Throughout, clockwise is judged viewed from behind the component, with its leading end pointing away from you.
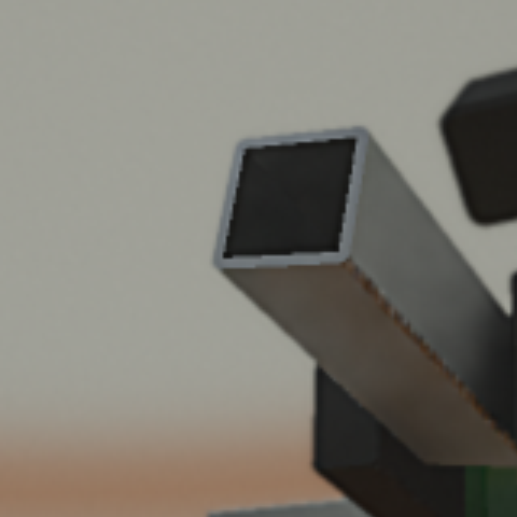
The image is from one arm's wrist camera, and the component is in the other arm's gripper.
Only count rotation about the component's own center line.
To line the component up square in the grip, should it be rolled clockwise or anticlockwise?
Clockwise
